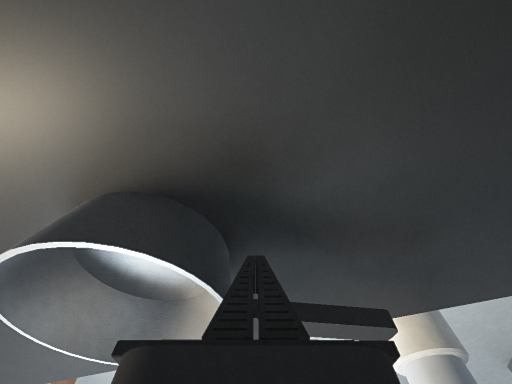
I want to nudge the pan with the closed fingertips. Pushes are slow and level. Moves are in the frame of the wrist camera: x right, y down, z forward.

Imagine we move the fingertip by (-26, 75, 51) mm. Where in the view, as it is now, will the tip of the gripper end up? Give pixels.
(224, 330)

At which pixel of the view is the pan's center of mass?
(151, 276)

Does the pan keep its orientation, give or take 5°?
No

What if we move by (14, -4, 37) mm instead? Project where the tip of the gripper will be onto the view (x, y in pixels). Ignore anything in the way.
(274, 237)

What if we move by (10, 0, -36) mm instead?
(279, 281)

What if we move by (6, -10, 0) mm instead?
(265, 240)
